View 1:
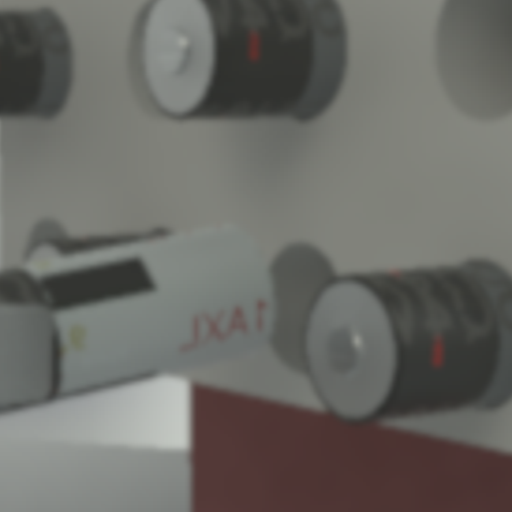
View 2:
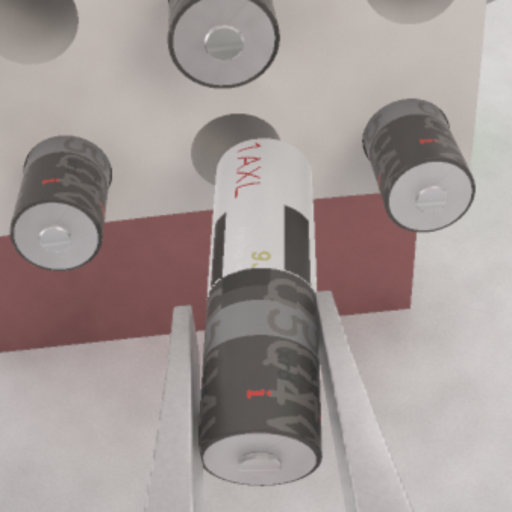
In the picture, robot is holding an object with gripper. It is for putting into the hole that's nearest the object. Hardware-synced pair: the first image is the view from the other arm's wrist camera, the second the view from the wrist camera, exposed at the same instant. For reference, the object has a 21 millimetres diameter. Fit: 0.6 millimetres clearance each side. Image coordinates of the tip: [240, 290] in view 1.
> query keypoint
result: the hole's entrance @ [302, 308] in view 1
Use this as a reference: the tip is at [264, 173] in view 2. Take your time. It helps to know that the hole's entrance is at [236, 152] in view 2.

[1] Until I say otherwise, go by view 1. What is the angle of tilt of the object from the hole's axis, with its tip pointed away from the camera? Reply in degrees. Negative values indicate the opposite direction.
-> -7
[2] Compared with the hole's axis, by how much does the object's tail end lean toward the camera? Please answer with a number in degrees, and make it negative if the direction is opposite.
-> -7
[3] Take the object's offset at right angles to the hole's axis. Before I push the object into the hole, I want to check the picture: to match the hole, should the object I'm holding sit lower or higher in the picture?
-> lower
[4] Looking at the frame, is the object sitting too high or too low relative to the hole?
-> Too high
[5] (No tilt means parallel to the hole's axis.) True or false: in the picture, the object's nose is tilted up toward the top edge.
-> True
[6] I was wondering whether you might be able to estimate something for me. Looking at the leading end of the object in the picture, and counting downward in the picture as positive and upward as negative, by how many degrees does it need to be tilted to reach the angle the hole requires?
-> +6°
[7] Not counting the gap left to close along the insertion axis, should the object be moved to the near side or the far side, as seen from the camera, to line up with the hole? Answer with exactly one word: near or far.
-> far
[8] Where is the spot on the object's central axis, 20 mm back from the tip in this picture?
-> [129, 314]
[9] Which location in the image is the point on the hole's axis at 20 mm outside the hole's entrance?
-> [203, 318]
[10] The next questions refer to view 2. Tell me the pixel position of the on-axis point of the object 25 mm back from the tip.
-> [262, 258]
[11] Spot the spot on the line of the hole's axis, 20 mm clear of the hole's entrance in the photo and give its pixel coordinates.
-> [241, 201]
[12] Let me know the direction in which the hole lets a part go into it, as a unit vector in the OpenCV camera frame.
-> [-0.08, -0.72, 0.68]
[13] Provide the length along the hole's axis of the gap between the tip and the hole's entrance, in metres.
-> 0.017 m
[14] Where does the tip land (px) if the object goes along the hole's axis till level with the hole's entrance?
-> [258, 133]
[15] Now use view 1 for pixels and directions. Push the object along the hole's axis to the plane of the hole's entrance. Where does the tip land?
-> [323, 282]
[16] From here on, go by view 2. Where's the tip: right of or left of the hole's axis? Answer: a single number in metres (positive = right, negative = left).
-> 0.006
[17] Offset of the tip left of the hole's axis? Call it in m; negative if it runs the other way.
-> -0.006
